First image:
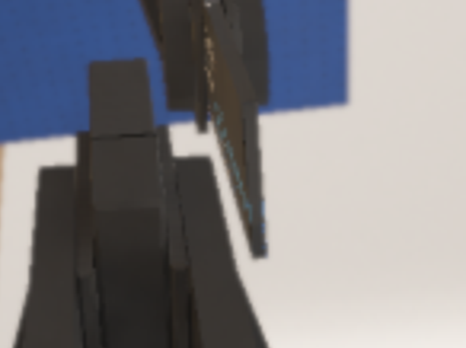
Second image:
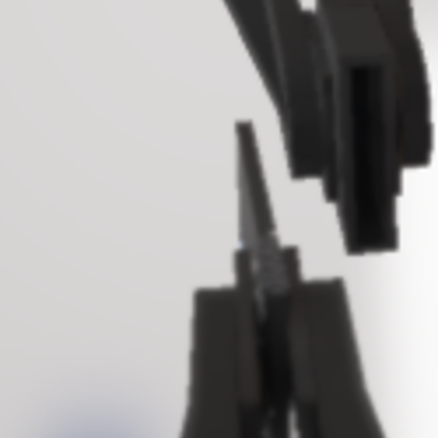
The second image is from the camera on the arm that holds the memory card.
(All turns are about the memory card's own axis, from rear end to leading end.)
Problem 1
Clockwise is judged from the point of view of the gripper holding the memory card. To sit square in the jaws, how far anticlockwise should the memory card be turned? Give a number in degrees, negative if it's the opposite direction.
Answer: 3
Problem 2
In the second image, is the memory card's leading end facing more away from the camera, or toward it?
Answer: Away
